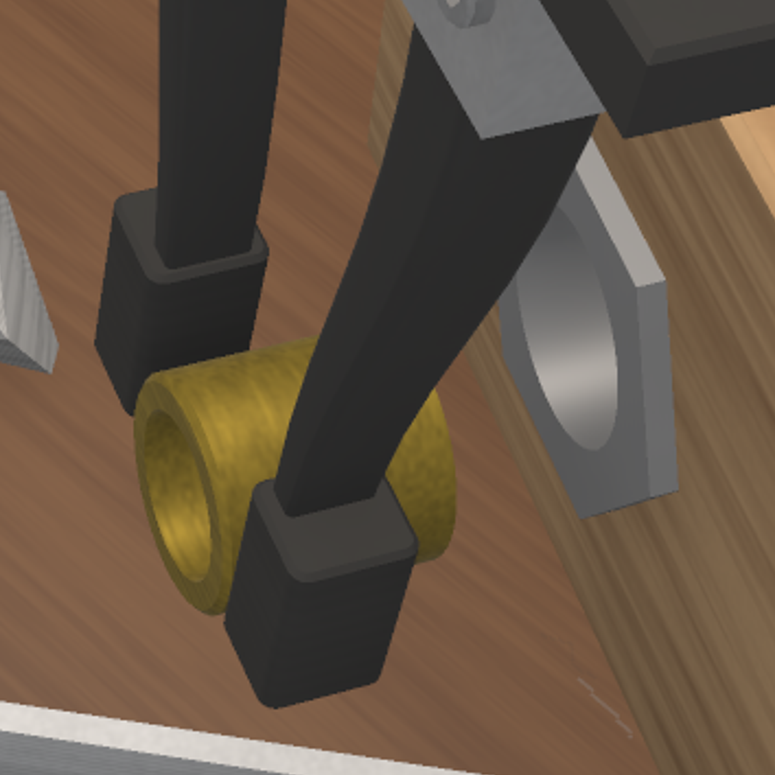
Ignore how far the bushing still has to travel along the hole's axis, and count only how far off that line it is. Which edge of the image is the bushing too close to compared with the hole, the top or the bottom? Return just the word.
bottom

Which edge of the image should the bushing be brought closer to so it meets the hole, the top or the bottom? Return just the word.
top

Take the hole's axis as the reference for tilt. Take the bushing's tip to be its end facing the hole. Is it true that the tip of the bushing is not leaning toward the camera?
Yes

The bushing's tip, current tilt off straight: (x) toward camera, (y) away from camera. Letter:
y

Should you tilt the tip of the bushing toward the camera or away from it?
toward

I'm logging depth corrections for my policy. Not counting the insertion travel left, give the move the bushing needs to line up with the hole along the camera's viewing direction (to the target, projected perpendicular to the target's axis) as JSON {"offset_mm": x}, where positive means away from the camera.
{"offset_mm": -8.1}
